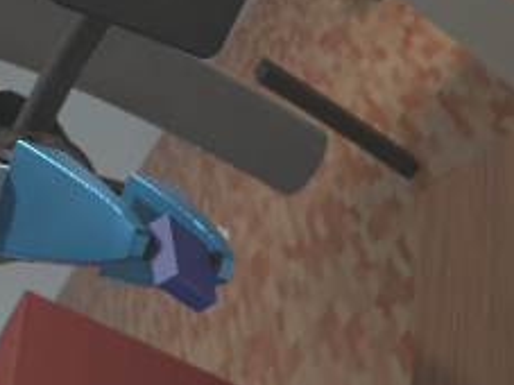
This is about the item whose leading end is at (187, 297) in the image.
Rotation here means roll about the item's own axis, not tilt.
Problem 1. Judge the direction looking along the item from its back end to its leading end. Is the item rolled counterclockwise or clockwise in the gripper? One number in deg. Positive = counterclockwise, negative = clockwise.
+22

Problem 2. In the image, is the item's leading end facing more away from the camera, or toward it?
Toward

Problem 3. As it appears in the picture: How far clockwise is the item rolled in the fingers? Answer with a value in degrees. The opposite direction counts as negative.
+22
